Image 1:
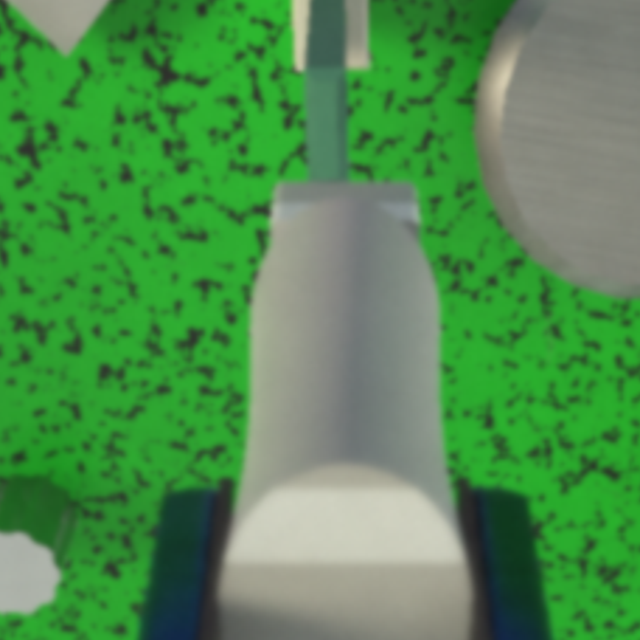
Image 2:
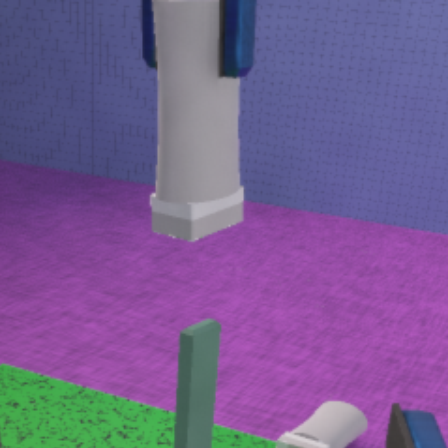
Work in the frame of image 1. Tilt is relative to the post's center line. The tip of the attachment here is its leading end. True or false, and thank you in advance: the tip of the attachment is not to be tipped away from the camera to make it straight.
False
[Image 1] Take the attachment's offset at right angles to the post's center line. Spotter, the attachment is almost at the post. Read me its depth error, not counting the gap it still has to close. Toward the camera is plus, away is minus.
-6.3 mm
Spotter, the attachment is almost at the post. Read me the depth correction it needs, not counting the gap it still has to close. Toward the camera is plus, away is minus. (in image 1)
+6.3 mm
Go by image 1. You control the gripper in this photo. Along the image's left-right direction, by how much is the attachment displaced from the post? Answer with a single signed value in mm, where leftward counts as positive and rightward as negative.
-1.9 mm
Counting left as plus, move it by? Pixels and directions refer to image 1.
1.9 mm
